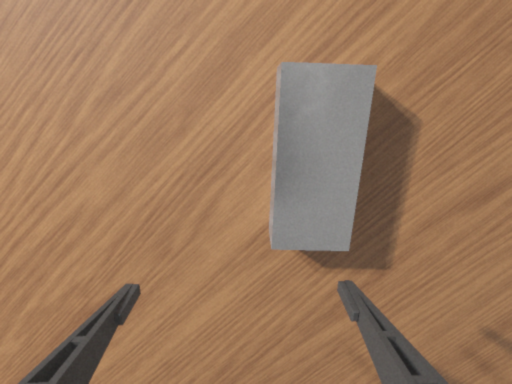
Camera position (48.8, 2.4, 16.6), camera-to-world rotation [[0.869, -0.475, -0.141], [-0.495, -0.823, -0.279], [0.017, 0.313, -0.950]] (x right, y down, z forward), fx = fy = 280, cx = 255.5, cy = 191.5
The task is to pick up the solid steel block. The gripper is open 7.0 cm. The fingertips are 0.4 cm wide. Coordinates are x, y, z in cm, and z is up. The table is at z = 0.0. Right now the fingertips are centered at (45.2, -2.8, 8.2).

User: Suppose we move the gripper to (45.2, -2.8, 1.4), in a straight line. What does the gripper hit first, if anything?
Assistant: The solid steel block
